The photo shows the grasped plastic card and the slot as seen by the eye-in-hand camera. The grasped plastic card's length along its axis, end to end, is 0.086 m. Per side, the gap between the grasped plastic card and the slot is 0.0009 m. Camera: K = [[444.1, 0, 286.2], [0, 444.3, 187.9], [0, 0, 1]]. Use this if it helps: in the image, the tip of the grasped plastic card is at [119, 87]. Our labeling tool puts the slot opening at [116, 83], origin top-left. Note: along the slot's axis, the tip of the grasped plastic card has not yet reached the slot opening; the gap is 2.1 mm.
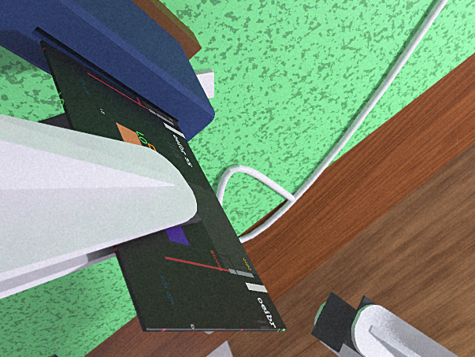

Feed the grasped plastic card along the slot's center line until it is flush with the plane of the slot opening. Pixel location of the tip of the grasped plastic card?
[117, 83]
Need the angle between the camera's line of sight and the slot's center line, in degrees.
38°
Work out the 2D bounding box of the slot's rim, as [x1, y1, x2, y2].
[30, 26, 179, 125]
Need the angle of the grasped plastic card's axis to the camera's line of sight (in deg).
41°
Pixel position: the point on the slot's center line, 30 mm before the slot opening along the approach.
[138, 148]
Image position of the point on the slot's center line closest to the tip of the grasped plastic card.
[118, 87]
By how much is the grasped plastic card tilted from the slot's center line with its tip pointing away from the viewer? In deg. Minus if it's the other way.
-2
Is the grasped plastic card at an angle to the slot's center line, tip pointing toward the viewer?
yes
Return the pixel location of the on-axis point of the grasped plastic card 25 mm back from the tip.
[144, 142]
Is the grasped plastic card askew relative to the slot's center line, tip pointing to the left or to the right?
left
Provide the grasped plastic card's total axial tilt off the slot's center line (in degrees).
5°
